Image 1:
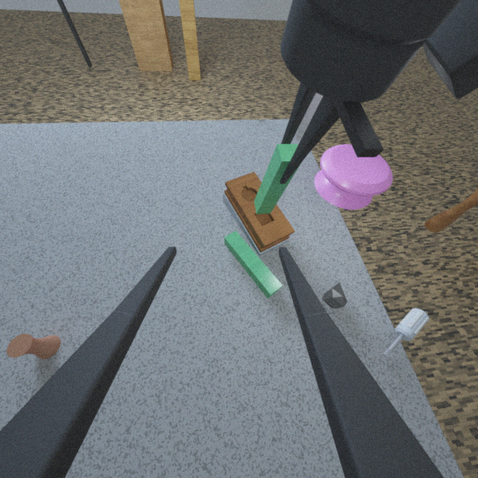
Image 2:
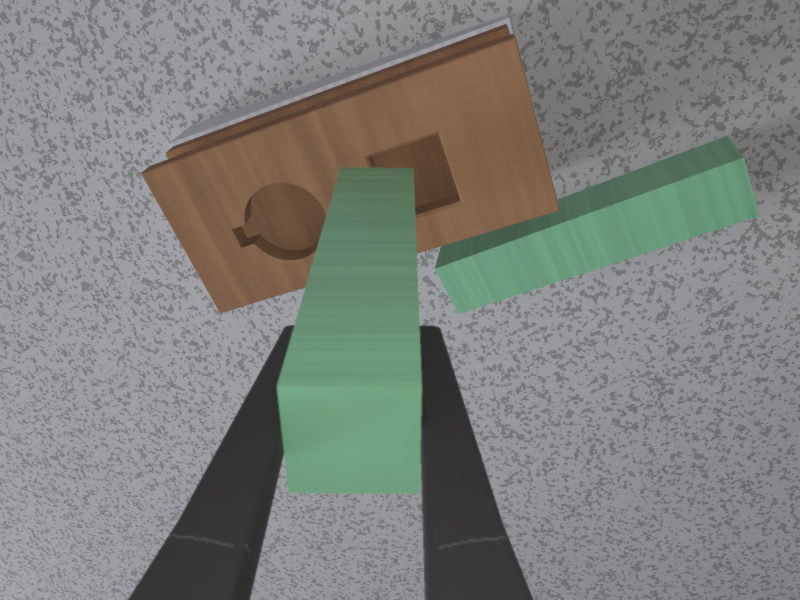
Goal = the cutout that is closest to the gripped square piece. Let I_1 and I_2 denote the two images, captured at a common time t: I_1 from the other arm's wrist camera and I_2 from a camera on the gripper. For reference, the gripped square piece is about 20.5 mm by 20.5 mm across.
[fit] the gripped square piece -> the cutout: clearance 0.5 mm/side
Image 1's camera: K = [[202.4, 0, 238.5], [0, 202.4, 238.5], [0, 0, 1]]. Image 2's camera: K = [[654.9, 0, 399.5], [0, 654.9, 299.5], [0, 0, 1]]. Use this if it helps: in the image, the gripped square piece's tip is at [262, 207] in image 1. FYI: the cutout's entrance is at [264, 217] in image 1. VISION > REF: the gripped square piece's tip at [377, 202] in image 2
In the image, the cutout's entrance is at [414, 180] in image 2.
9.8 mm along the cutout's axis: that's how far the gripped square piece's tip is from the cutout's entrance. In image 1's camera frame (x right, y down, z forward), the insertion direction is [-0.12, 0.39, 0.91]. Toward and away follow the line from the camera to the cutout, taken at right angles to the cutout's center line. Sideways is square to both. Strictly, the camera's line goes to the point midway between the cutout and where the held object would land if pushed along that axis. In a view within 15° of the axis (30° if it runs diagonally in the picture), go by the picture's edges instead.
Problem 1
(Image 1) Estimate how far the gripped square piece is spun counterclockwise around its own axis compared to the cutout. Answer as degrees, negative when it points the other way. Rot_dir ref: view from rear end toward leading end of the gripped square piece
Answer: -20
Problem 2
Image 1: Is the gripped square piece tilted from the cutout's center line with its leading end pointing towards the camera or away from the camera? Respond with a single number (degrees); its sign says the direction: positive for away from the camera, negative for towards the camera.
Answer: +1
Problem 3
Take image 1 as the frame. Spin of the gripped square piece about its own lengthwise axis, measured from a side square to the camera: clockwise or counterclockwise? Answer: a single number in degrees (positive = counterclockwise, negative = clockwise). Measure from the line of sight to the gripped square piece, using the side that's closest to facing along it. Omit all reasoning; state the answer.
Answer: +34
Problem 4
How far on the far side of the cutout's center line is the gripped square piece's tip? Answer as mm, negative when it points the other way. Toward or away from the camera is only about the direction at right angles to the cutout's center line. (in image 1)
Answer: +7
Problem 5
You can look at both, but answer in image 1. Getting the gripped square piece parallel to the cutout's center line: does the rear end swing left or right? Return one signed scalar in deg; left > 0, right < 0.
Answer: +2
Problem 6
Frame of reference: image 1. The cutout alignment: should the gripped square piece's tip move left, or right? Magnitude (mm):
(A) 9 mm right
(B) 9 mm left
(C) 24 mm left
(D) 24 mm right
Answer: A
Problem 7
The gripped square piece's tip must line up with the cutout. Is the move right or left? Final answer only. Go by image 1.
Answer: Right
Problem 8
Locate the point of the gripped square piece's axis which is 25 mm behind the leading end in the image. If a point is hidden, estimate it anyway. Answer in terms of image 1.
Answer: [267, 197]
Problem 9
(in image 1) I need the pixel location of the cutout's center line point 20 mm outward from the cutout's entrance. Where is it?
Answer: [268, 209]
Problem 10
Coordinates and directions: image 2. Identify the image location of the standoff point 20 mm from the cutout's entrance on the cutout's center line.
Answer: [412, 205]
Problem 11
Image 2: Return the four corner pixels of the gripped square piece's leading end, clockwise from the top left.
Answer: [340, 167], [413, 167], [412, 235], [343, 235]
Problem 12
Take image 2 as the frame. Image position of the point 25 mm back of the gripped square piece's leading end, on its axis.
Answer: [373, 237]
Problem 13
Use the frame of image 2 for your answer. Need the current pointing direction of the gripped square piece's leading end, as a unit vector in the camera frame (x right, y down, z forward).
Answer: [0.01, -0.48, 0.88]
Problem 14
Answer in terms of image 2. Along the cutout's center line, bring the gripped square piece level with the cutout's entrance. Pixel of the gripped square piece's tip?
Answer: [379, 190]
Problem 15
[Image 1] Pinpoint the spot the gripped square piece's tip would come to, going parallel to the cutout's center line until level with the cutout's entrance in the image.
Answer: [260, 210]
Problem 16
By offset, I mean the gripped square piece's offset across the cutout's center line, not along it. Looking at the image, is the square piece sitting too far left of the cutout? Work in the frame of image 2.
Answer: Yes
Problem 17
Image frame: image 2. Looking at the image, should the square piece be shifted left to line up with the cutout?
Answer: No
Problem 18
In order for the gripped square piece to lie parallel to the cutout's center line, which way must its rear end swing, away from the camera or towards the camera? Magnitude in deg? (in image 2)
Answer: 1° away
